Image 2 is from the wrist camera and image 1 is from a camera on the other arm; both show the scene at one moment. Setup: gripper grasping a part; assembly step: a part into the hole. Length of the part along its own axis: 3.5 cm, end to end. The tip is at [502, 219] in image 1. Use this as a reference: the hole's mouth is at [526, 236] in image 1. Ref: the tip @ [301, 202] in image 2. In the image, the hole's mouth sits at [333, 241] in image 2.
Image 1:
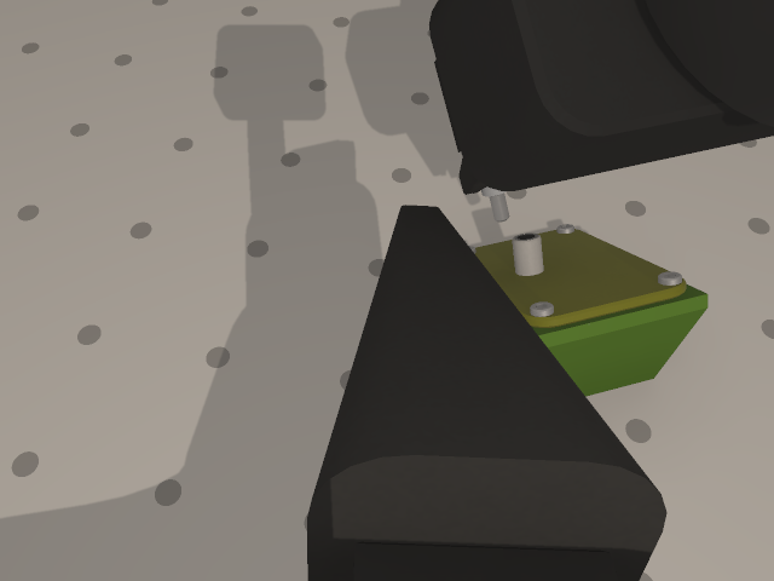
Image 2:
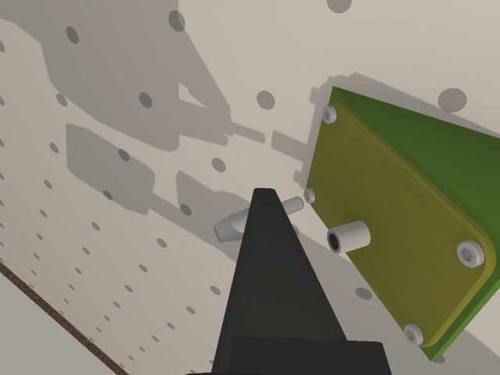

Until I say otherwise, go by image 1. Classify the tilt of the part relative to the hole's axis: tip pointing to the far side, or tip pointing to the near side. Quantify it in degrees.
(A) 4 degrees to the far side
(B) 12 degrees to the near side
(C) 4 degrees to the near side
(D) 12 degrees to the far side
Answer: A
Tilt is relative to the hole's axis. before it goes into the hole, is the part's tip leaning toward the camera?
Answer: no
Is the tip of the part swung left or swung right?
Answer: It's swung right.
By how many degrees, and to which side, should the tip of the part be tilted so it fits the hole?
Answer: 6° to the left
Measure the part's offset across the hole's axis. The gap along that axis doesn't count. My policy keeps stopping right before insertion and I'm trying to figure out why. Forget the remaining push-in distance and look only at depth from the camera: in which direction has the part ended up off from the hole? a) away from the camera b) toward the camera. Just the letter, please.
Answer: a
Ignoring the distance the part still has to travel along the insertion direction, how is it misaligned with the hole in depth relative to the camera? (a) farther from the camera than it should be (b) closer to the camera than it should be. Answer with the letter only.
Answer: a
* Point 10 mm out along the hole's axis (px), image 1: [523, 207]
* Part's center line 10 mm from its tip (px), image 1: [496, 193]
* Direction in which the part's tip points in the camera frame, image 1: [0.28, 0.88, 0.38]
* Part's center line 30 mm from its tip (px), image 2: [228, 229]
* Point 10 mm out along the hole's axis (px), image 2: [308, 248]
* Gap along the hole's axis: 1.4 mm
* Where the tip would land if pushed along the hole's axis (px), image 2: [304, 201]
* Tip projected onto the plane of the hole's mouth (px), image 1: [502, 223]
